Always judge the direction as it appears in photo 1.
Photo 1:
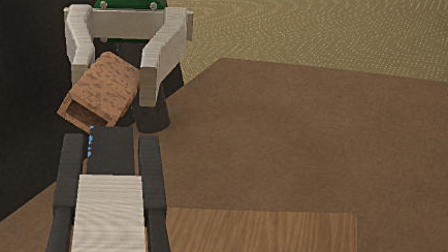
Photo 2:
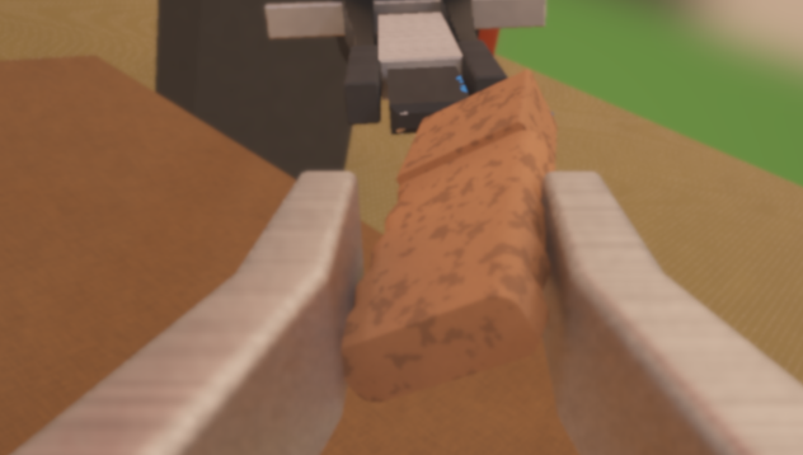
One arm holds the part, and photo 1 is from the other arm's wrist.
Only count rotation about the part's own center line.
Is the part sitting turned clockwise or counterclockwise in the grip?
clockwise
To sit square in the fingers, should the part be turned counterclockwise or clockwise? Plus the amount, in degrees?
29° counterclockwise
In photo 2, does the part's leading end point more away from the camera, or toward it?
away
